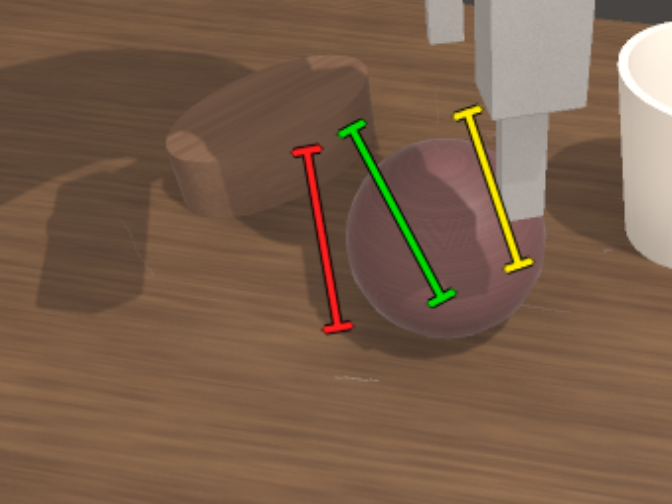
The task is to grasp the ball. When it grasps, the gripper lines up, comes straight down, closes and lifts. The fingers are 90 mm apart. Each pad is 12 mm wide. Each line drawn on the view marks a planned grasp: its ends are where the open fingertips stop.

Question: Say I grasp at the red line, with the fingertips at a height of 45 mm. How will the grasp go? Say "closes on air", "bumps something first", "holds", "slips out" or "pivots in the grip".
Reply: closes on air
